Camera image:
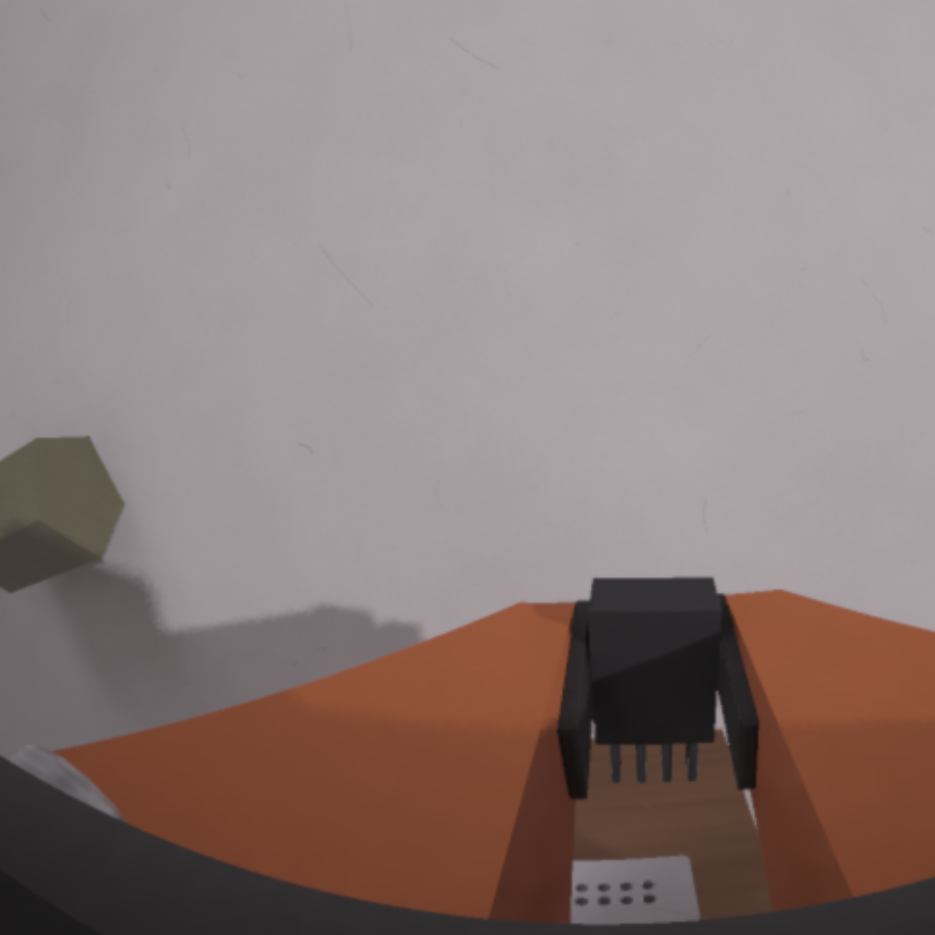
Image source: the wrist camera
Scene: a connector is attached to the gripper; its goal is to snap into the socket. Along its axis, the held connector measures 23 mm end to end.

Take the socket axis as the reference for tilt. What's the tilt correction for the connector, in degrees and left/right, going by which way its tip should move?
2° right

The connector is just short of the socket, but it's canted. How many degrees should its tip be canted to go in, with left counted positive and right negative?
-2°

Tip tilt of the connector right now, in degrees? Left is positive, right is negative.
+2°

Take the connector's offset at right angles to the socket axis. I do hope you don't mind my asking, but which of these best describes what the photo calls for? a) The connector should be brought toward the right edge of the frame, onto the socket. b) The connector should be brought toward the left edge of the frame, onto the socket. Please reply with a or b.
b

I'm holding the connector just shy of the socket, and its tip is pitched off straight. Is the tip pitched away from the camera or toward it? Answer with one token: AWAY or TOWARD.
AWAY

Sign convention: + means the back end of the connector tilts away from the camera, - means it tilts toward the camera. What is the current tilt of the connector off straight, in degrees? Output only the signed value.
-11

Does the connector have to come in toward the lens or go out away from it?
out

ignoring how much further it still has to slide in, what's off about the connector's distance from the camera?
it's too close
